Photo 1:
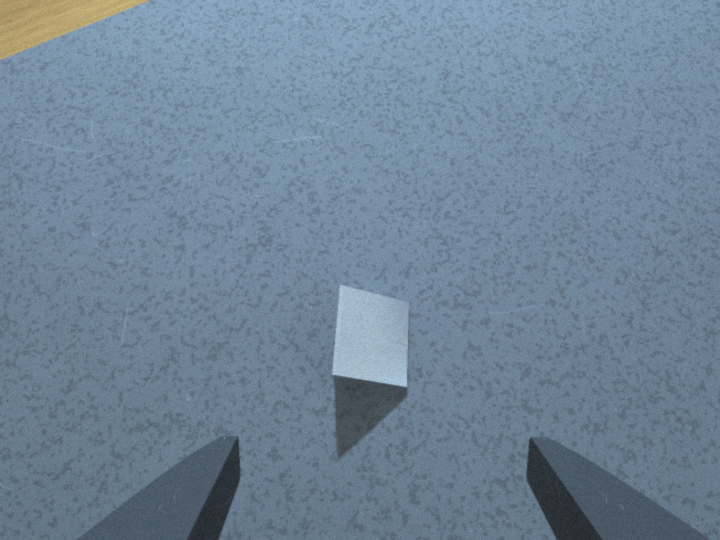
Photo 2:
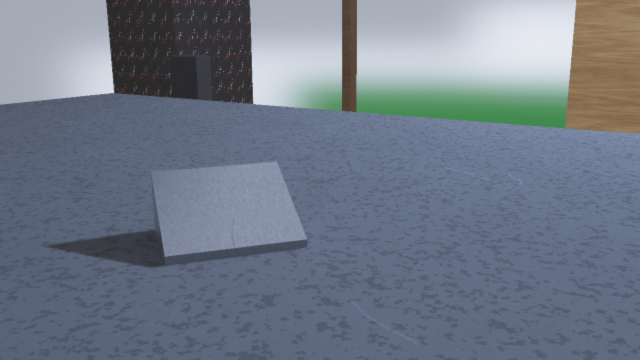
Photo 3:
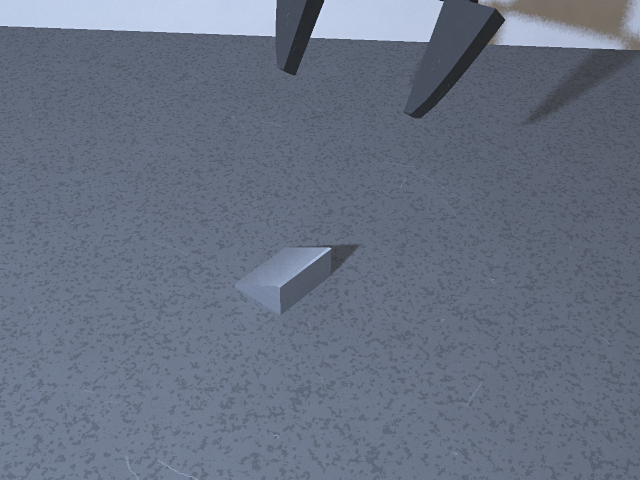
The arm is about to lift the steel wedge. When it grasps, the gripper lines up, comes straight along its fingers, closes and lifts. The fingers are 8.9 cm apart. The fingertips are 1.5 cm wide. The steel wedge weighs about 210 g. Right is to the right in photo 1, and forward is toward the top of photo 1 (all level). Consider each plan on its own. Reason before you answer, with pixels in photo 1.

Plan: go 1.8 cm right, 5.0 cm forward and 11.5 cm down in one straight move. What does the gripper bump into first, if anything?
Path of the gripper's tip: (383, 456) to (402, 369)
Height above the table: 10.9 cm to -0.6 cm
After 11.7 cm, a finger hits the table at (491, 387).
Answer: The table

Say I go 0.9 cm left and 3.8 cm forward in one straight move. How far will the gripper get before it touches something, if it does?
Path of the gripper's tip: (383, 456) to (354, 337)
Height above the table: 10.9 cm to 10.9 cm
Nothing is in the way.
Answer: All the way

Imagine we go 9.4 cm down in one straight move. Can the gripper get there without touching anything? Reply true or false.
Path of the gripper's tip: (383, 456) to (374, 463)
Height above the table: 10.9 cm to 1.5 cm
Nothing is in the way.
Answer: true

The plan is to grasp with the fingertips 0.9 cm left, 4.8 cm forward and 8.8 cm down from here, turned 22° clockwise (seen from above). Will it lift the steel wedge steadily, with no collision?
Open fingertips: (277, 332) and (437, 396)
Their height above the table: 2.1 cm
Way in: clear.
The fingers overlap it by 0.7 cm from their tips.
They meet a corner or a slope.
That's too steep for friction to hold.
Answer: No

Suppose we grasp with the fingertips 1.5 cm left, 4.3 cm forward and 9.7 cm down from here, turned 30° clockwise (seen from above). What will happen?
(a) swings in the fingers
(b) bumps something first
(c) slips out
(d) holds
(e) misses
Open fingertips: (274, 336) and (419, 420)
Their height above the table: 1.2 cm
Way in: clear.
The fingers overlap it by 1.2 cm from their tips.
They meet a corner or a slope.
That's too steep for friction to hold.
Answer: c

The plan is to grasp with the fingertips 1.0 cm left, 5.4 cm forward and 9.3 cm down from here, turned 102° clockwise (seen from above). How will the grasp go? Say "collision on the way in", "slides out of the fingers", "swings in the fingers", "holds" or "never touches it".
Open fingertips: (333, 440) and (370, 278)
Their height above the table: 1.7 cm
Way in: clear.
The fingers overlap it by 1.3 cm from their tips.
Width at the pads: 5.0 cm
Once gripped, the pads press on it about 5° from head-on.
Weight: about 210 g
Center of mass: (363, 337)
The pads can hold that.
Answer: holds
